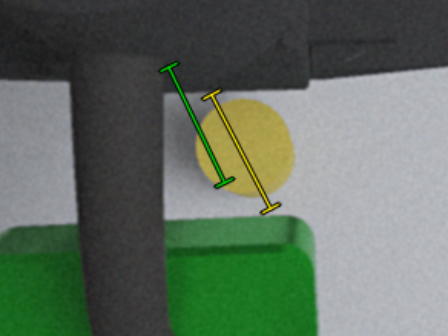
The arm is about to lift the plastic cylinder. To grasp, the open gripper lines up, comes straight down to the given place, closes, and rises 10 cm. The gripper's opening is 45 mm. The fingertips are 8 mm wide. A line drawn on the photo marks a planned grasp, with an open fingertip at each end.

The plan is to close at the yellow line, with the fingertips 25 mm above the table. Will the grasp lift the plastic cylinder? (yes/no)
yes
